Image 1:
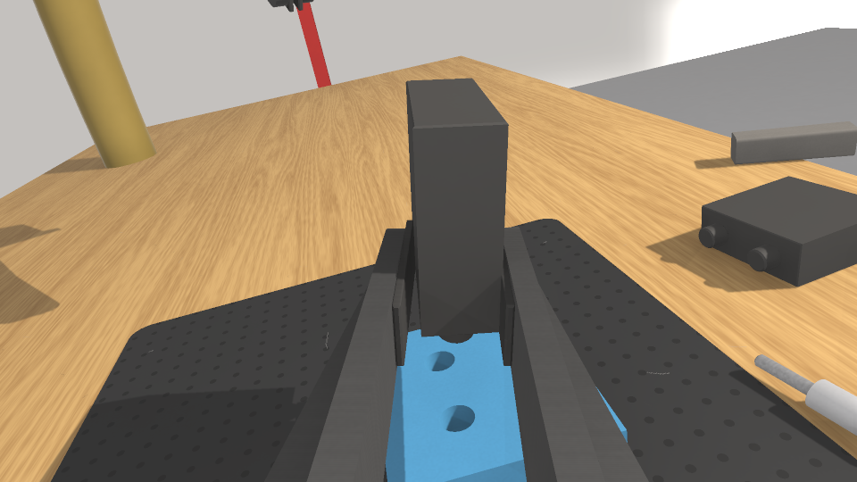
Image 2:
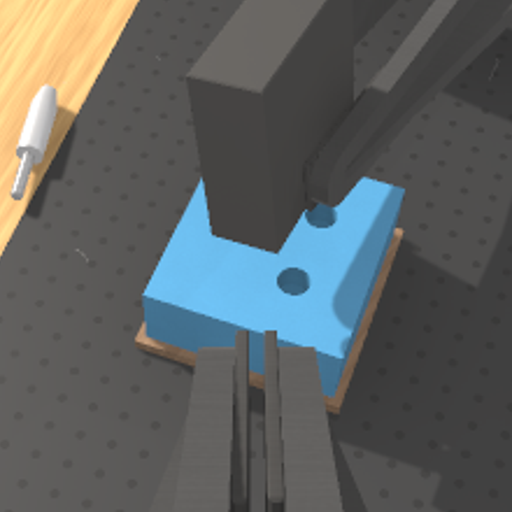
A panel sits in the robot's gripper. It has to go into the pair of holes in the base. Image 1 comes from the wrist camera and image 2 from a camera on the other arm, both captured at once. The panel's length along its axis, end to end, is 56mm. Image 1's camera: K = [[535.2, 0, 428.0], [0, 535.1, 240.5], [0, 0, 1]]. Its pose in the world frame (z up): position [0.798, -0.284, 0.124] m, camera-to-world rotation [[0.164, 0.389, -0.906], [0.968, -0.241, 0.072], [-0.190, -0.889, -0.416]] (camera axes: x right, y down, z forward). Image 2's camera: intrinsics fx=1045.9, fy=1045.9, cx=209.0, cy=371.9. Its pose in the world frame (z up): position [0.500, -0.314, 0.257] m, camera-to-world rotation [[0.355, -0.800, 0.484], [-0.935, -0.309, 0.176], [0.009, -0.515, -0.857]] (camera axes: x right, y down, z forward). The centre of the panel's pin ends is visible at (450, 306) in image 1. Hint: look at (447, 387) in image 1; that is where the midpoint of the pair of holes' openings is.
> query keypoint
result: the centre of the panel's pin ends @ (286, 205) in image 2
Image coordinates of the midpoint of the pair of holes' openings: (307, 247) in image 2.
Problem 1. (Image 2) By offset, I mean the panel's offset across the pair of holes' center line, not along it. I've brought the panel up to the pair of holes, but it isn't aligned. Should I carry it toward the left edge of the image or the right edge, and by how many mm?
The right edge, 7.1 mm

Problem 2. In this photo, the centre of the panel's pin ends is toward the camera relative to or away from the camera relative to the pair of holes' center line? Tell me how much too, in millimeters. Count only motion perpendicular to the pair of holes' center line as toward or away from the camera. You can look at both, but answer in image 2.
Toward, 4.1 mm

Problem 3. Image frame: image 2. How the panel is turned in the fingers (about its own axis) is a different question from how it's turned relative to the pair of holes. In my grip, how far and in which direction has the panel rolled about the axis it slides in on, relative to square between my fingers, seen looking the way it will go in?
6° counterclockwise

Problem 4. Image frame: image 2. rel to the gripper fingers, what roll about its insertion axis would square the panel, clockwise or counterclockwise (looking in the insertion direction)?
clockwise

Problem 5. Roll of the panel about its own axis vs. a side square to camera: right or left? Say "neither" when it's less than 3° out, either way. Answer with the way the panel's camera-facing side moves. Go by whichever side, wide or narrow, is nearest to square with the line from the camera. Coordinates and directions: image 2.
Left

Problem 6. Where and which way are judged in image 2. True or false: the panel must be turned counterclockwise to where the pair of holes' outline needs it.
True

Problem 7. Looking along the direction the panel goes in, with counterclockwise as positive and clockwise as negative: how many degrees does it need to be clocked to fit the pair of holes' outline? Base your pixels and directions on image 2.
6°

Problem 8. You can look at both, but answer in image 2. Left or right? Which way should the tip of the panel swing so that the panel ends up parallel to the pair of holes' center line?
Left

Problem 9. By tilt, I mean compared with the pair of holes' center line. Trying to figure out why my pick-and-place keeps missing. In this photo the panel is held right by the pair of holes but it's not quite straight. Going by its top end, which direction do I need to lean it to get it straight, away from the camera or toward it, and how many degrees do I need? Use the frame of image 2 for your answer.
Toward the camera, 5°

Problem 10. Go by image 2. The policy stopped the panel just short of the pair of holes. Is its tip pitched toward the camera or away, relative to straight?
Its tip is pitched toward the camera.

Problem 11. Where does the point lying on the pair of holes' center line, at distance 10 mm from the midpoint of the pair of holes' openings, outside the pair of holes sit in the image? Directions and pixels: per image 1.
(441, 358)

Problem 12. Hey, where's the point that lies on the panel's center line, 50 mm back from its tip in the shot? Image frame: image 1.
(448, 124)

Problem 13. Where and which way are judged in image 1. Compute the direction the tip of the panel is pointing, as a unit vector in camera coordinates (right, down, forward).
[0.03, 0.89, 0.45]

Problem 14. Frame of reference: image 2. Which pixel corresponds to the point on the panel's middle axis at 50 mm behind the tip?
(274, 41)

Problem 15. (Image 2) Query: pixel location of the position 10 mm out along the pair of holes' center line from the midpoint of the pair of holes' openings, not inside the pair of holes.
(311, 225)

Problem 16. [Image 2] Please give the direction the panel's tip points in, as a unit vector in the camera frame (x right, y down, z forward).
[0.12, 0.60, 0.79]

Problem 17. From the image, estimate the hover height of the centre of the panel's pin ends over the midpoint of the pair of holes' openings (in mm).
21.9 mm

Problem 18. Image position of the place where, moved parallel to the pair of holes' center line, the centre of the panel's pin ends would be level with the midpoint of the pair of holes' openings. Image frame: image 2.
(281, 256)

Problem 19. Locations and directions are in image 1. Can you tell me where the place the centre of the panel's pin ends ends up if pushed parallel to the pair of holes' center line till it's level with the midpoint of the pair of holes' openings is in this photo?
(463, 369)

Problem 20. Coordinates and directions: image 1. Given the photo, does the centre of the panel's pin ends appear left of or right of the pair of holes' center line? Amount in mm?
Right, 5.6 mm
